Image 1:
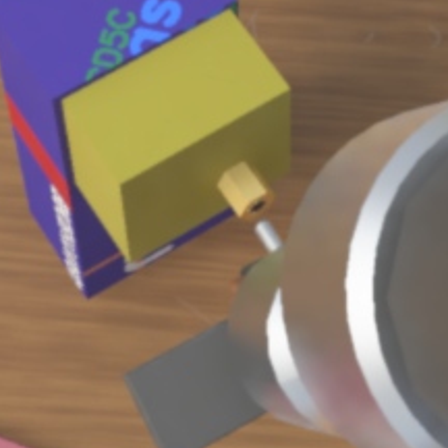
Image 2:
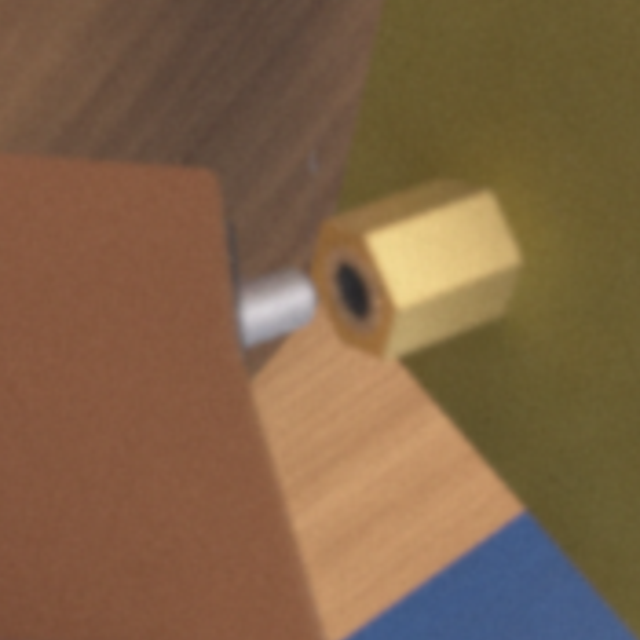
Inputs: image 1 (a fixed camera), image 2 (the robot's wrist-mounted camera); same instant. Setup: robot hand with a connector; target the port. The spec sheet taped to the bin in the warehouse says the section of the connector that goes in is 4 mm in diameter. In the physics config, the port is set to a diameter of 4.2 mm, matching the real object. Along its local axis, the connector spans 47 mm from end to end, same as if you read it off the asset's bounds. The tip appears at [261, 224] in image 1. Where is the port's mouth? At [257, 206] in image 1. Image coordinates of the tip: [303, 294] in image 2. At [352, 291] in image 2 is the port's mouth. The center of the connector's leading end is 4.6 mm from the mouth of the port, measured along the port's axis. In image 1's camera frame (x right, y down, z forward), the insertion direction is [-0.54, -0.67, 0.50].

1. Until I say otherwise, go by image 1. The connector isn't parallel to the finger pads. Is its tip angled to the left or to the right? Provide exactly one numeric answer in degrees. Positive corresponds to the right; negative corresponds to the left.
0
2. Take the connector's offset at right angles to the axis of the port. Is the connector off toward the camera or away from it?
toward
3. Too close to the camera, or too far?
Too close.
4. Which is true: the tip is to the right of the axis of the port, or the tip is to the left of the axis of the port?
Left
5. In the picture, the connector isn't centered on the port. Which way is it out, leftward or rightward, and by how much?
Leftward, 2 mm
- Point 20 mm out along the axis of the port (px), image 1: [303, 269]
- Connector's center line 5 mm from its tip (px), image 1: [271, 240]
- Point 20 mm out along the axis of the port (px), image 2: [97, 387]
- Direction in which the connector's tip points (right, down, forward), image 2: [0.87, -0.29, 0.40]
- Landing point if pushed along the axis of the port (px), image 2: [360, 273]
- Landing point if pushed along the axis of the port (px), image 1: [250, 210]
